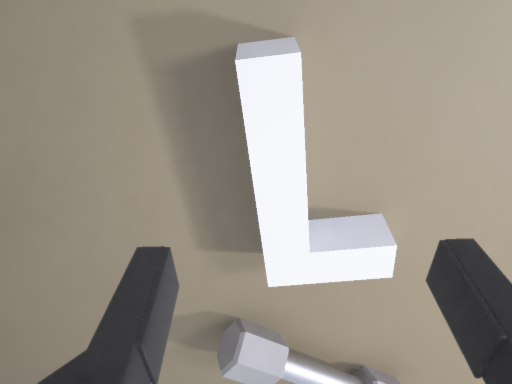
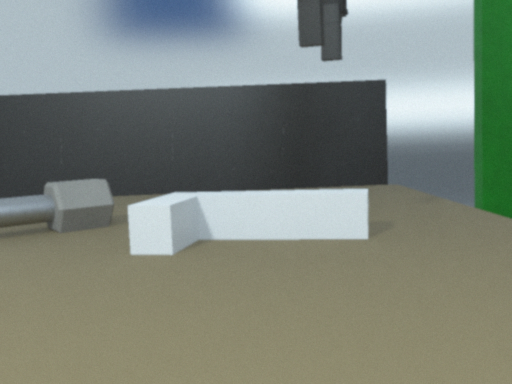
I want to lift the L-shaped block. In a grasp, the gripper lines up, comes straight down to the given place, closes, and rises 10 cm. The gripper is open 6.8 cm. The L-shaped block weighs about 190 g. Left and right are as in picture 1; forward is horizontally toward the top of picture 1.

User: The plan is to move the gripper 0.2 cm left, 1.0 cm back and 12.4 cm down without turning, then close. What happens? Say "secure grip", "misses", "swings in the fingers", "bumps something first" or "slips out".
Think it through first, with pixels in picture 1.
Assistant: Open fingertips: [214, 116] and [334, 112]
Their height above the table: 0.8 cm
Way in: clear.
The fingers overlap it by 2.5 cm from their tips.
Width at the pads: 3.0 cm
Once gripped, the pads press on it head-on.
Weight: about 190 g
Center of mass: [299, 199], 5.7 cm horizontally from the middle of where it's gripped
The pads can hold that.
Answer: secure grip

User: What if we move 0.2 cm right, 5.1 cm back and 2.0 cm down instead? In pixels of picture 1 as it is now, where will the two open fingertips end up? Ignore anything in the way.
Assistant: [207, 320] and [380, 317]

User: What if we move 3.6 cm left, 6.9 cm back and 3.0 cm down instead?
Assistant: [127, 325] and [279, 321]

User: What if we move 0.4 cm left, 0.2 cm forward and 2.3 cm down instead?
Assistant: [175, 207] and [391, 201]
